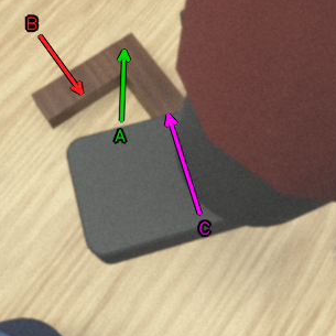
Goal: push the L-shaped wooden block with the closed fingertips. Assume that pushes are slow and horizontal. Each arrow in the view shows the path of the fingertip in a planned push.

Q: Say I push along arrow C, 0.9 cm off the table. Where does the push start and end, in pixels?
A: From (199, 213) to (168, 115)

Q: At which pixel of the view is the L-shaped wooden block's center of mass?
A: (126, 92)

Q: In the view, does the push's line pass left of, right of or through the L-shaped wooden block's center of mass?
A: Right of it

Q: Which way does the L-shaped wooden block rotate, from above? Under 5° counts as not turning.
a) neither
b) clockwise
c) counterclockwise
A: c
